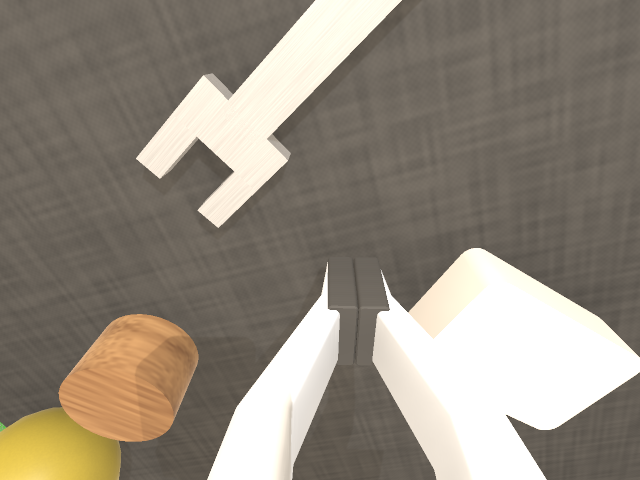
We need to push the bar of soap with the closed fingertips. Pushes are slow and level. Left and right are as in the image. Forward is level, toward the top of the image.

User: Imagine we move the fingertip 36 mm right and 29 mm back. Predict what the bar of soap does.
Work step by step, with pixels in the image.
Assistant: The push goes from [351, 284] to [434, 341].
In the image, it goes mostly right.
The center of mass is at [512, 344]. Projected to the push's height, it's at [510, 340].
The push's line passes below the center of mass.
Pushing right, below the center of mass, turns it counterclockwise.
Answer: It slides, and turns counterclockwise by about 20° (seen from above).

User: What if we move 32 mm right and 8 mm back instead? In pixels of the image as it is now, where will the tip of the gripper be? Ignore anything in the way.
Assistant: [430, 302]

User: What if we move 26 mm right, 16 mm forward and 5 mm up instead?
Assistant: [428, 256]

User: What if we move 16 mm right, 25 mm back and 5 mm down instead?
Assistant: [384, 324]

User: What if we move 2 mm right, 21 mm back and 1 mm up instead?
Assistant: [355, 328]
